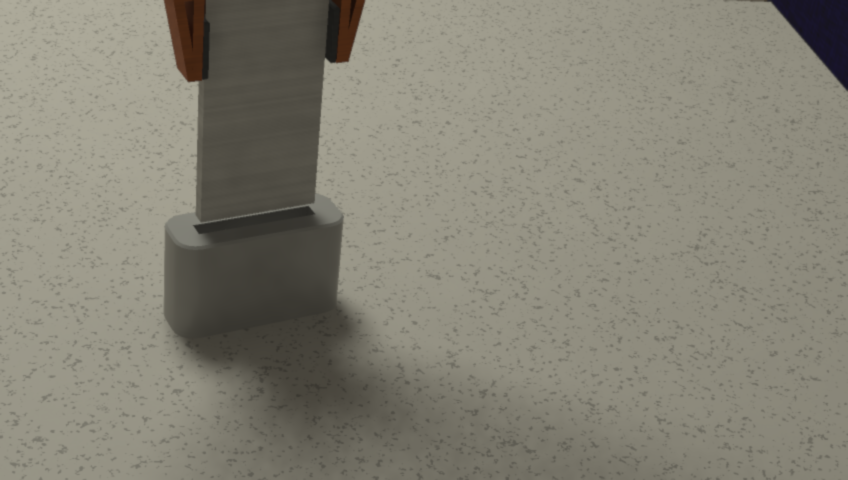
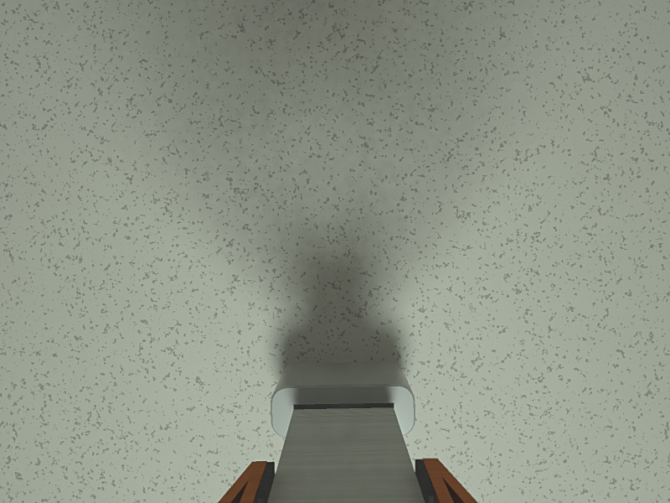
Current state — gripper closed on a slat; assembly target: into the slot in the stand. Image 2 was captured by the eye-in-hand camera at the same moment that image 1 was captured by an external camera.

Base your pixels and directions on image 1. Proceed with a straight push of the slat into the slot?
Yes. It's lined up and straight, so guide it straight in.
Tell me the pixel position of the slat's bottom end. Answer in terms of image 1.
[255, 209]
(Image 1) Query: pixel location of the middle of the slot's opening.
[255, 219]
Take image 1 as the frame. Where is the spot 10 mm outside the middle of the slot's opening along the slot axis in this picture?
[256, 189]
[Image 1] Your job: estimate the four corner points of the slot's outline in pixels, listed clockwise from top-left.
[192, 225], [308, 205], [315, 214], [199, 234]
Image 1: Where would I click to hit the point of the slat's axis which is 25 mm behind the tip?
[259, 132]
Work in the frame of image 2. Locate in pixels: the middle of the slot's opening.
[343, 410]
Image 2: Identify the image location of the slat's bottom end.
[343, 414]
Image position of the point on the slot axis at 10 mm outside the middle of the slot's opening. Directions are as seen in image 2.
[343, 421]
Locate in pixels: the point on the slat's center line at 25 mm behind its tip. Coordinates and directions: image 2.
[344, 444]
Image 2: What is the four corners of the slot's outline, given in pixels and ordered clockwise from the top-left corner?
[293, 404], [394, 402], [394, 417], [293, 419]
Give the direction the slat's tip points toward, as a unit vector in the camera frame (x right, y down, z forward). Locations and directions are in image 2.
[0.01, -0.01, 1.00]
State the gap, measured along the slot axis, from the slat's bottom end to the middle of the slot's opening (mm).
3.4
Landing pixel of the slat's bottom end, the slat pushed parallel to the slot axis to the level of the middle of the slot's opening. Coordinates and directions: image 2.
[343, 410]
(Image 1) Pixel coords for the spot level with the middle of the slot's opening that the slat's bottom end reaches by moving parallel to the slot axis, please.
[255, 219]
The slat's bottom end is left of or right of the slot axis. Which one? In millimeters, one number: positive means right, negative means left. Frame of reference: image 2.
-0.1
